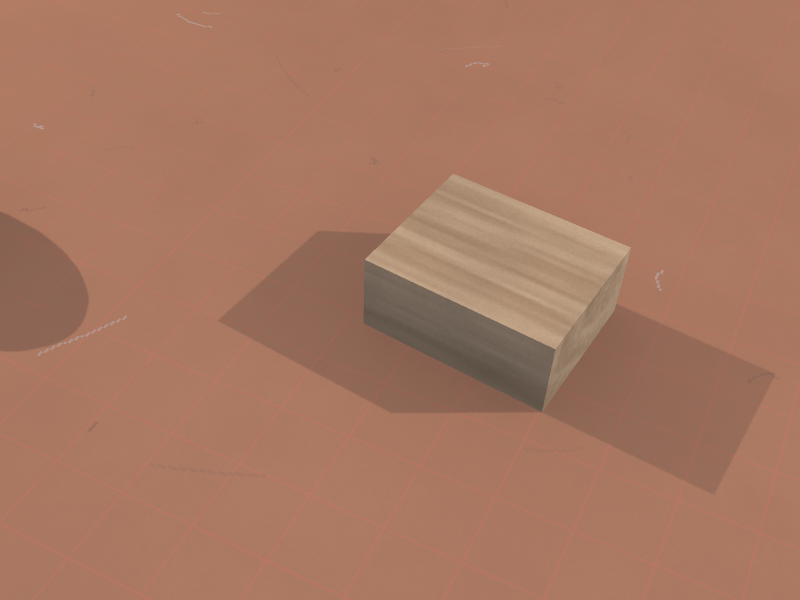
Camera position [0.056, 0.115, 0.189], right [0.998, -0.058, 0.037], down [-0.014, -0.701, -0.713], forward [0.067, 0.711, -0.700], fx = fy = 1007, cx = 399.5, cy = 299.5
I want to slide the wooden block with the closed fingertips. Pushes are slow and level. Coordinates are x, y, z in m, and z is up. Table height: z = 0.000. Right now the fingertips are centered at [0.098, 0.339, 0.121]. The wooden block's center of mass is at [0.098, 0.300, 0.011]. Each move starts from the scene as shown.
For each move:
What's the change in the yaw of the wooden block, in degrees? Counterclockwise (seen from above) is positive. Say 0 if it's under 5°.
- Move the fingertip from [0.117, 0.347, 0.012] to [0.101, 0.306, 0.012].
0
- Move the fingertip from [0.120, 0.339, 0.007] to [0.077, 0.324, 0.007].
33
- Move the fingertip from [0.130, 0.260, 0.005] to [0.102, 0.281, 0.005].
-12
